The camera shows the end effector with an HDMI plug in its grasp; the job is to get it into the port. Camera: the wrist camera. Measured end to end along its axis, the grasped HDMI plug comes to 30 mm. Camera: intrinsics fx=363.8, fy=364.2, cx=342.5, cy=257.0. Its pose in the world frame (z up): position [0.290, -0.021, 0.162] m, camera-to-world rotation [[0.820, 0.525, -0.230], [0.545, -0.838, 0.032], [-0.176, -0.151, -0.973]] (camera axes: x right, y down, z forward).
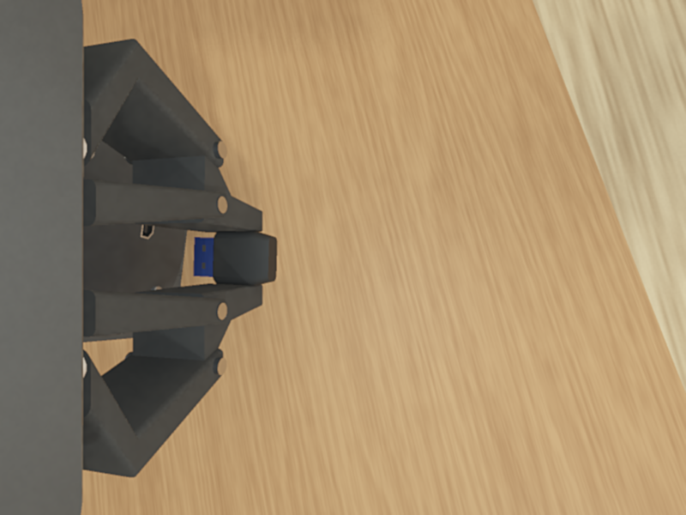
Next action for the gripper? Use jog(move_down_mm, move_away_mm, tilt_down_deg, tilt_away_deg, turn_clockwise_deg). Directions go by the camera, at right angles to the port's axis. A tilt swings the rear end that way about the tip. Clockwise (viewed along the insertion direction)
jog(-13.9, 2.4, 0, 3, 9)

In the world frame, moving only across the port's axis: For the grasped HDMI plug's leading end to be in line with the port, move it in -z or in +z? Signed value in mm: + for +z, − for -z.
0

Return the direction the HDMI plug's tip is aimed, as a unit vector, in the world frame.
[-0.87, -0.50, -0.05]

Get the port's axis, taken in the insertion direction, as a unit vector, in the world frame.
[-0.86, -0.51, 0.00]
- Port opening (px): [149, 218]
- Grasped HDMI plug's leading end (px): [197, 256]
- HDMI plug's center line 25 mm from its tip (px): [260, 258]
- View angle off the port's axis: 52°
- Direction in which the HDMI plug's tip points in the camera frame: [-0.97, -0.03, 0.23]
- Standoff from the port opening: 21 mm
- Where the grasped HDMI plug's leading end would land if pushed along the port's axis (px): [145, 255]
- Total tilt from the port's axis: 3°
